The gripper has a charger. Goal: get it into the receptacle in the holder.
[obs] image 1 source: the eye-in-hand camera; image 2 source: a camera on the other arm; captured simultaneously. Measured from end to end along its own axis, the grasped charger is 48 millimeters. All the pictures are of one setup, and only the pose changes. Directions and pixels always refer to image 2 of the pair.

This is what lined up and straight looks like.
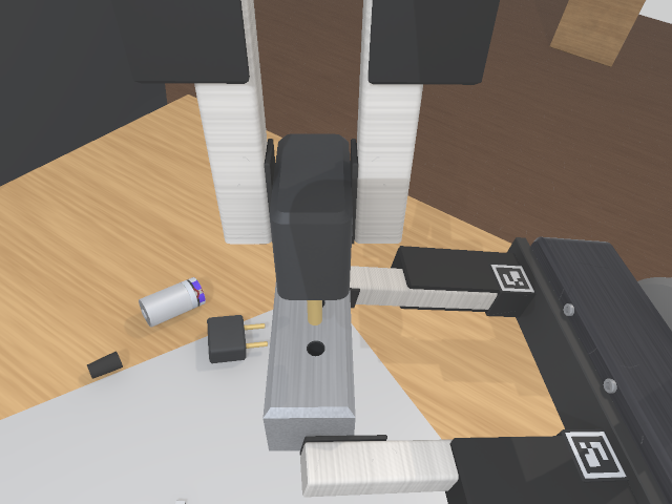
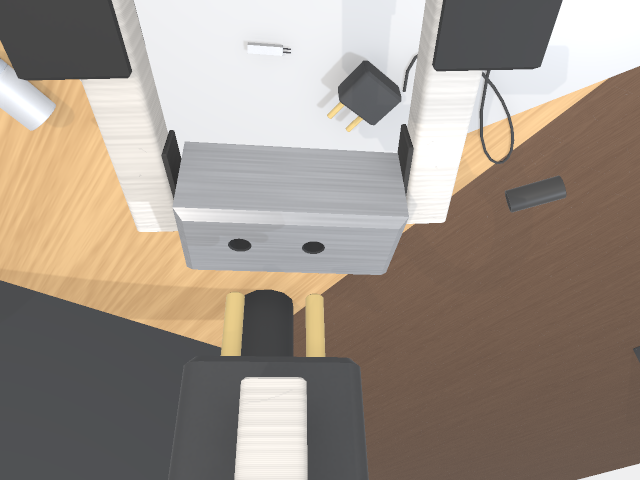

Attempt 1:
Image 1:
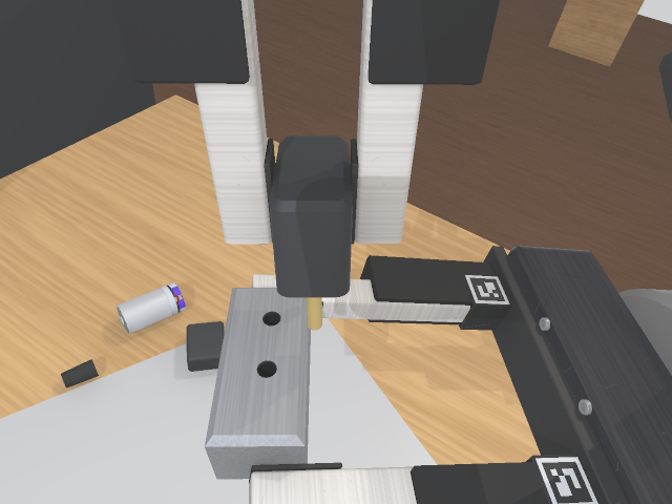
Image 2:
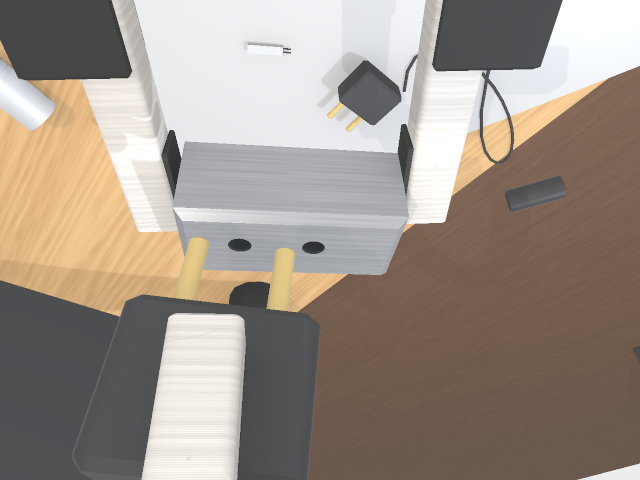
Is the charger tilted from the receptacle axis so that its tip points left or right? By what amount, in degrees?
right, 6 degrees

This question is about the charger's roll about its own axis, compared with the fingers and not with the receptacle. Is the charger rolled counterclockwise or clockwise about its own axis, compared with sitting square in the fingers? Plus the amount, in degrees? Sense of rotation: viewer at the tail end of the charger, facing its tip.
0 degrees

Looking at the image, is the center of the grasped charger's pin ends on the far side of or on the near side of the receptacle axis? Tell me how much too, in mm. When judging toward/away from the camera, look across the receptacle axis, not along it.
near side, 14 mm

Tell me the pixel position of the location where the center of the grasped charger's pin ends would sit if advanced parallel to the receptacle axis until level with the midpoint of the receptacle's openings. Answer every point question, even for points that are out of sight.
[245, 211]

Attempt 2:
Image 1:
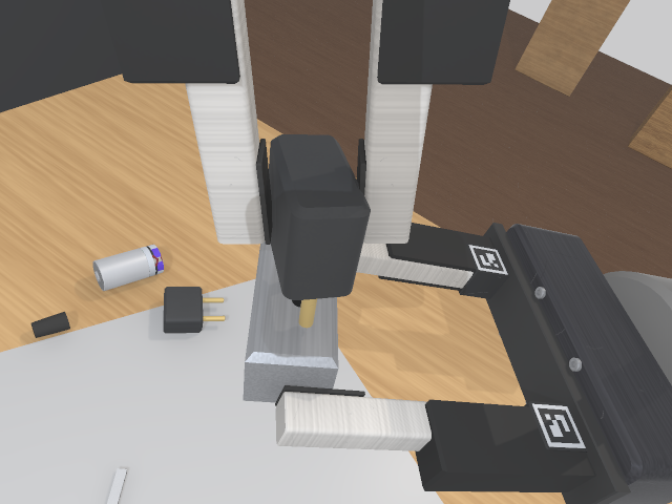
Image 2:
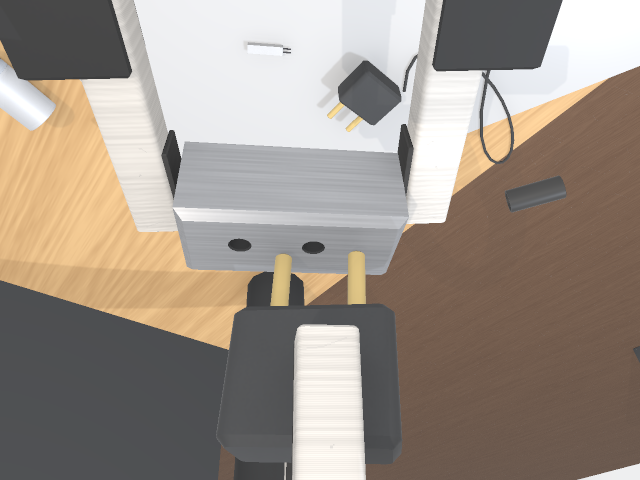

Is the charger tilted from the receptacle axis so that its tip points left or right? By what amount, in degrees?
right, 4 degrees

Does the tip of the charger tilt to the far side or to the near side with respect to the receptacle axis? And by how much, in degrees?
0 degrees

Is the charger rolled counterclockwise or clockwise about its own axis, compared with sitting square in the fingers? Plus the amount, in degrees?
counterclockwise, 13 degrees

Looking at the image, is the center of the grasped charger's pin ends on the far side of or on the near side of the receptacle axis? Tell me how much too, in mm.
far side, 1 mm

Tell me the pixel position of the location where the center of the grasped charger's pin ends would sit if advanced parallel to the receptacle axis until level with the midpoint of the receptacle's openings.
[319, 249]

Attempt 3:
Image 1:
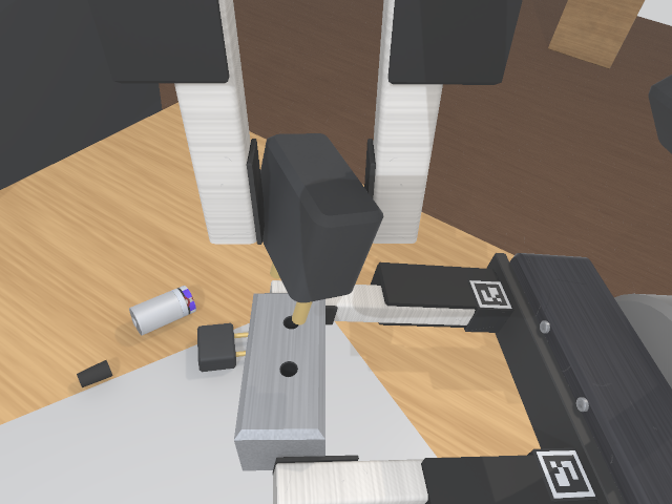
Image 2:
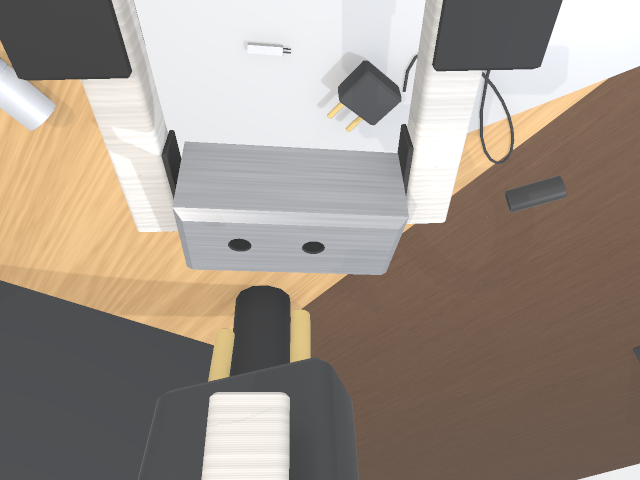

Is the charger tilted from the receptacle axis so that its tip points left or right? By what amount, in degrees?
right, 1 degree

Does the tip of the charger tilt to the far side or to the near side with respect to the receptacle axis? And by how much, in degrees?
far side, 14 degrees

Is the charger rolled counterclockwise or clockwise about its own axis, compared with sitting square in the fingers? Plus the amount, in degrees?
counterclockwise, 25 degrees

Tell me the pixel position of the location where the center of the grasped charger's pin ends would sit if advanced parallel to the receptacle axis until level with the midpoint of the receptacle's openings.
[265, 246]

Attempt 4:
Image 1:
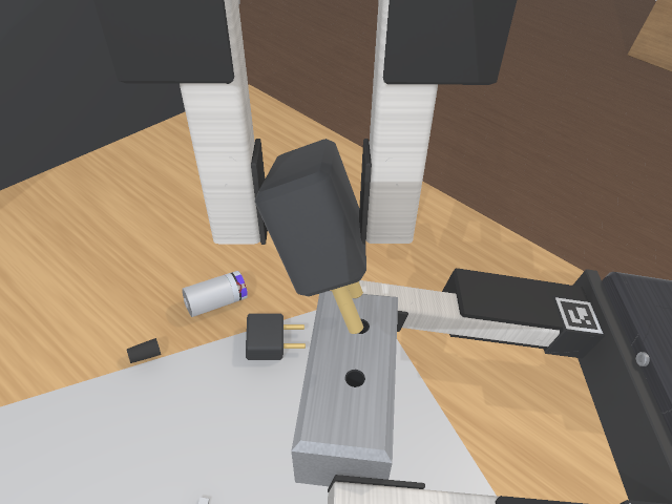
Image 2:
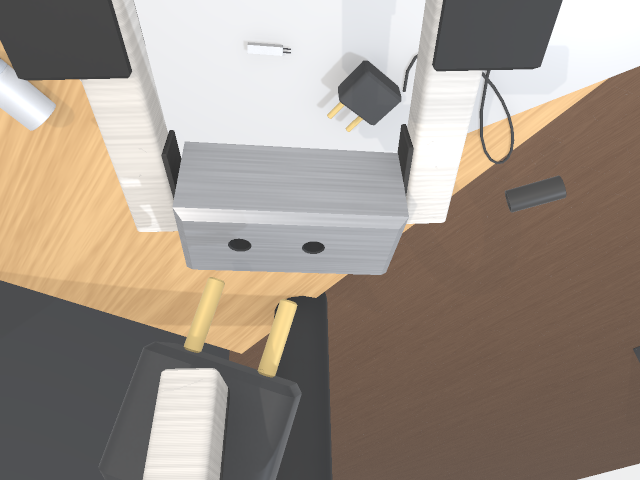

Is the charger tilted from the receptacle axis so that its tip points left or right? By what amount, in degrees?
right, 16 degrees

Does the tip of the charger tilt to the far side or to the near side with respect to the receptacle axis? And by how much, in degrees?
near side, 24 degrees

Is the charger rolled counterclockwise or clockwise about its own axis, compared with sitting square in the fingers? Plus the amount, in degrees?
clockwise, 4 degrees

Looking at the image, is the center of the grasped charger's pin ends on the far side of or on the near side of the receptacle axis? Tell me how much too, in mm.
far side, 1 mm

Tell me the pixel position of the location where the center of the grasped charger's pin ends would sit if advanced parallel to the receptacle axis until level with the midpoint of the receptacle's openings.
[255, 248]
